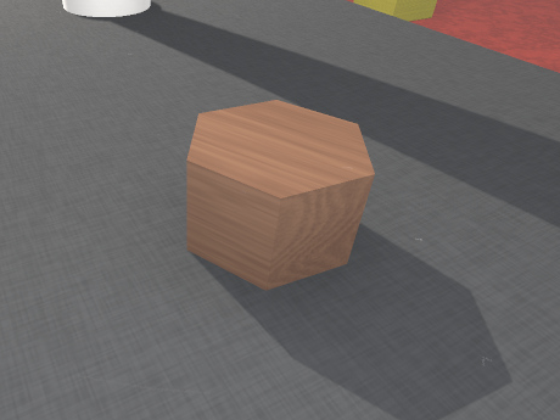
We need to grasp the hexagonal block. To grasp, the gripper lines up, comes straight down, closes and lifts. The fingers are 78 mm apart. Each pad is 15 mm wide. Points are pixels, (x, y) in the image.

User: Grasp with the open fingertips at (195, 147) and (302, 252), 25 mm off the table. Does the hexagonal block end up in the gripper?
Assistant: Yes
